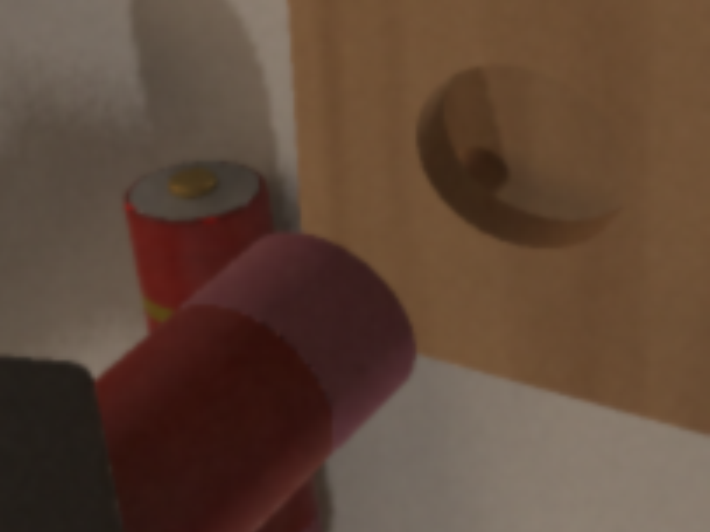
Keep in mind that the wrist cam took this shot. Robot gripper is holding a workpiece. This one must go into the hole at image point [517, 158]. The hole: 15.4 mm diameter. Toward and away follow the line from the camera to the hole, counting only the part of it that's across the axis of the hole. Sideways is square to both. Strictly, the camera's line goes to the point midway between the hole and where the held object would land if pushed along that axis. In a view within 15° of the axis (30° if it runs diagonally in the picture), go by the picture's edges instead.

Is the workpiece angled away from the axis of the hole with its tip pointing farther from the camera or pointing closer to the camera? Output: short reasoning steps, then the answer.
If it were straight, the workpiece would be seen about 42° from end-on
It's seen about 48° from end-on
Its back end leans 48 - 42 = 6° farther from the camera, so its tip points closer to the camera
So: closer
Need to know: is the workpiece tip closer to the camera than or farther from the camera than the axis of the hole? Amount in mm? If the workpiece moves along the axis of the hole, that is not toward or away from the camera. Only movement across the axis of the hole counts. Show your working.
Tip at [327, 312], hole at [517, 158]
Gap along the axis ≈ 16.3 mm
Pushed straight in, it lands at [427, 214]
Its miss has a component of 101.5 px farther from the camera
Scale that way ≈ 10.63 px/mm
Offset = 101.5 / 10.63 = 9.5 mm
So: farther, 9.5 mm
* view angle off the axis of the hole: 36°
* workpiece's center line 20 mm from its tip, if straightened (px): [185, 452]
